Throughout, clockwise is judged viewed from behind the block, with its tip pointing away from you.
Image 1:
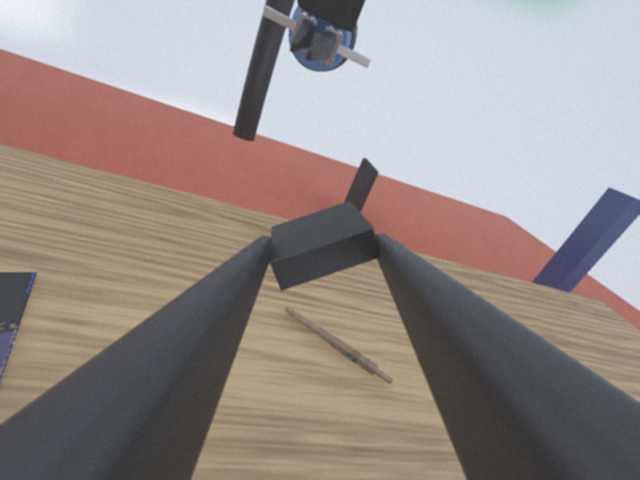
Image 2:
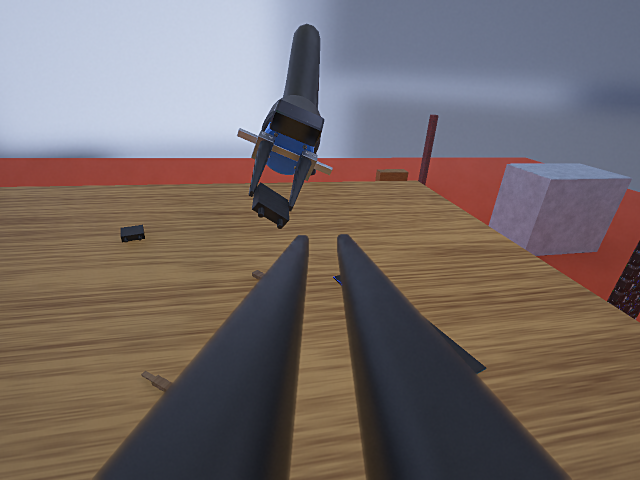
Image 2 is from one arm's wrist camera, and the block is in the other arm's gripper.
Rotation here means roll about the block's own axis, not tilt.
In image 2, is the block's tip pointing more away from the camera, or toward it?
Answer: toward
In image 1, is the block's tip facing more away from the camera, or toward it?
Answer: away
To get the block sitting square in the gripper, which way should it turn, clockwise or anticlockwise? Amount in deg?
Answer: 16° clockwise
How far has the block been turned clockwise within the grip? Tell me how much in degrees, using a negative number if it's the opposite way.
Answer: -16
